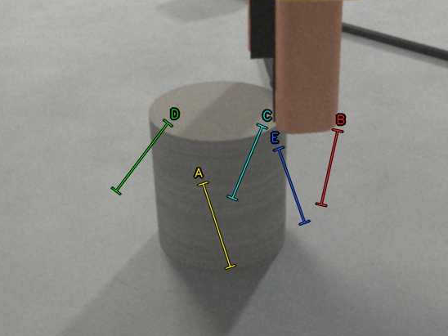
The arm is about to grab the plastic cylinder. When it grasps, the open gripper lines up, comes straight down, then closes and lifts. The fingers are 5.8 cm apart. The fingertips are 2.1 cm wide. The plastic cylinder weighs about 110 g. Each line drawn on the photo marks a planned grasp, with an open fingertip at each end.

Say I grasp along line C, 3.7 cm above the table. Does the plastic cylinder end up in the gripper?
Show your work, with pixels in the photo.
Open fingertips: (232, 198) and (262, 126)
Way in: clear.
The fingers overlap it by 2.1 cm from their tips.
Width at the pads: 5.2 cm
Once gripped, the pads press on it about 5° from head-on.
Weight: about 110 g
Center of mass: (220, 174), 1.1 cm horizontally from the middle of where it's gripped
The pads can hold that.
Answer: Yes.
